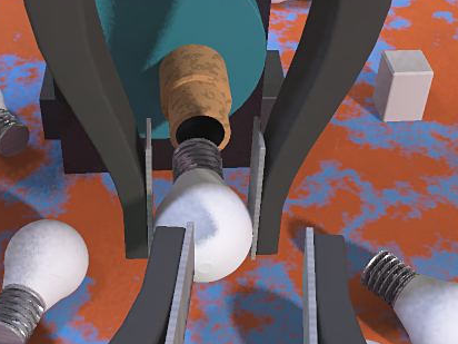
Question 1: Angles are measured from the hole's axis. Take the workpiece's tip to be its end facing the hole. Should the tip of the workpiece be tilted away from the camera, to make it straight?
No
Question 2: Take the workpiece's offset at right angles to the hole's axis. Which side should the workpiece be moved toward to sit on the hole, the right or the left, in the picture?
right
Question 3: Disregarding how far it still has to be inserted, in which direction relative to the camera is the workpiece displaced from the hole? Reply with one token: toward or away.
toward
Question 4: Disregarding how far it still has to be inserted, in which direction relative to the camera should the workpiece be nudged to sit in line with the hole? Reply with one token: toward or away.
away
